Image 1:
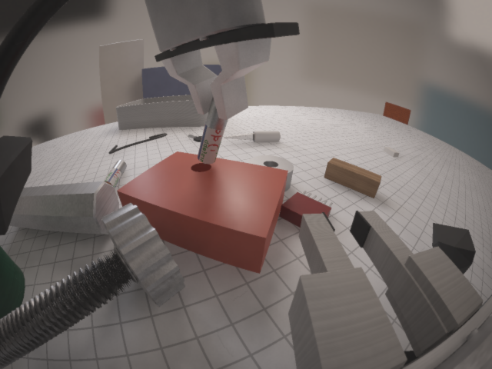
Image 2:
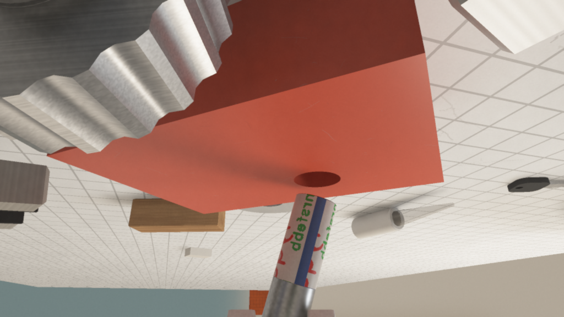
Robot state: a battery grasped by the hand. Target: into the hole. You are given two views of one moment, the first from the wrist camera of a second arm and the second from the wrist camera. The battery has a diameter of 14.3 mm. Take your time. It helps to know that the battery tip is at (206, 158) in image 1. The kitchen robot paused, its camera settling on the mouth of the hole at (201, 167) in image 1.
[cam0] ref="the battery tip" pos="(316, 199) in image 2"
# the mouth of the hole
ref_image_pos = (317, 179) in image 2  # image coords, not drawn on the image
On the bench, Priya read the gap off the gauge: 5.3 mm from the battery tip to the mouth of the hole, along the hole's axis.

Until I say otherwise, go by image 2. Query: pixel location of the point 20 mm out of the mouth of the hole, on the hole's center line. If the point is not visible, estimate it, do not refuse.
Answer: (319, 239)

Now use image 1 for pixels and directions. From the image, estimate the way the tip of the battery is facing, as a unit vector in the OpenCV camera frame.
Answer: [-0.32, 0.75, 0.58]

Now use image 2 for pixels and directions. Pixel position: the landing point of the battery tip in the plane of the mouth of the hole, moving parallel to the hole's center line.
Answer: (315, 185)

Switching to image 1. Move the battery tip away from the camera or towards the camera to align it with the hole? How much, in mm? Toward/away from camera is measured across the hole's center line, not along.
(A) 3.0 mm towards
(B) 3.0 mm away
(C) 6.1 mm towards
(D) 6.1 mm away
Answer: A

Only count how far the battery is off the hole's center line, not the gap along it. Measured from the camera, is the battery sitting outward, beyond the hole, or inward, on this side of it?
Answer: Outward

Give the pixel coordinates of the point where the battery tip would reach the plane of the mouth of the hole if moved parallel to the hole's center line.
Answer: (206, 165)

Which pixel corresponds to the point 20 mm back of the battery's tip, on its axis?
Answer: (212, 135)

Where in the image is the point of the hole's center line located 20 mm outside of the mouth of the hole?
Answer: (199, 142)

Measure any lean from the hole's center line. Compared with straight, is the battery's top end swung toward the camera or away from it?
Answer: The top end is swung toward the camera.

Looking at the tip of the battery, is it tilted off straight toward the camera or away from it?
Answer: Away

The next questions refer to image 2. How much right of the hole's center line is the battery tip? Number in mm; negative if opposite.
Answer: -0.5

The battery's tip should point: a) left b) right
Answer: a

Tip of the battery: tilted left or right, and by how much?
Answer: Right by 17.0°
